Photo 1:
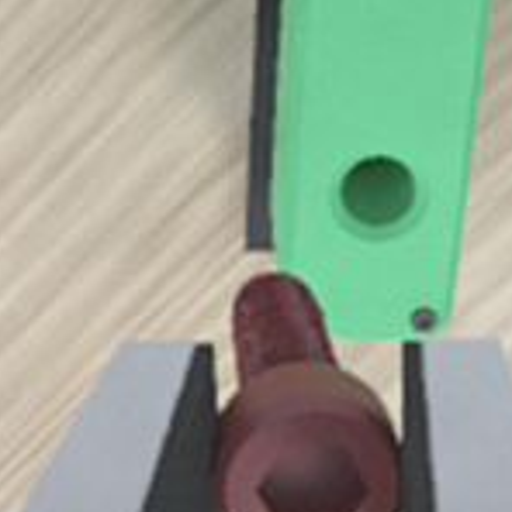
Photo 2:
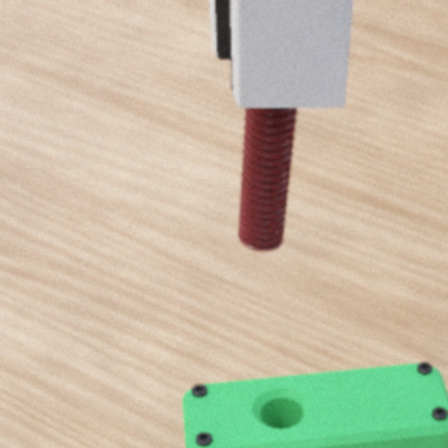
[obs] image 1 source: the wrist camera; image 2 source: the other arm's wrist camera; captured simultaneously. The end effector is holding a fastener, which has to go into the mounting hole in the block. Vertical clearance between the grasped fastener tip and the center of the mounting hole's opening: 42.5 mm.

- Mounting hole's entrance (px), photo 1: (379, 195)
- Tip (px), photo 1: (274, 311)
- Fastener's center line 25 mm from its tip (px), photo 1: (289, 380)
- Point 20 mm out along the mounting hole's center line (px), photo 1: (393, 242)
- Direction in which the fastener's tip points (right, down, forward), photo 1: [-0.14, -0.44, 0.88]
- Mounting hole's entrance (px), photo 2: (281, 408)
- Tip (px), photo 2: (260, 239)
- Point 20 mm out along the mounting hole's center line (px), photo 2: (277, 353)
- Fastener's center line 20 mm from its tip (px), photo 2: (266, 165)
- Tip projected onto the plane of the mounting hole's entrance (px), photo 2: (270, 366)
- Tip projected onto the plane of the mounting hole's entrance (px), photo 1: (267, 197)

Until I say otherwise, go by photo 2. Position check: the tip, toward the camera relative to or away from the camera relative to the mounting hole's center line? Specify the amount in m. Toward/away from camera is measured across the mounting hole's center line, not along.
0.0183 m away

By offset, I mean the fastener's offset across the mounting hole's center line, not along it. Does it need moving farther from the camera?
No.

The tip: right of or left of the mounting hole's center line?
Left

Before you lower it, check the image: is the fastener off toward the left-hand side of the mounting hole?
Yes

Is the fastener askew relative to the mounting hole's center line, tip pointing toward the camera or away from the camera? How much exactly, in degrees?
1° away

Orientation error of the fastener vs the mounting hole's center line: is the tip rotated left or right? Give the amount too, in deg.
8° left

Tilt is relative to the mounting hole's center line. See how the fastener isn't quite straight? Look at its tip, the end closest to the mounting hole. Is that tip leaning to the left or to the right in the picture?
Left

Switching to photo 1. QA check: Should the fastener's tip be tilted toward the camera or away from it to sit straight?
The tip should be tilted 8° toward the camera.

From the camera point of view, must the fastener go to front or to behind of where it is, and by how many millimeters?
To behind, 3.2 mm

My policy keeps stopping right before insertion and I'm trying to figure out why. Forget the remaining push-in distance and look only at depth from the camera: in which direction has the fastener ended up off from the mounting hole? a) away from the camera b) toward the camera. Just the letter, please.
b
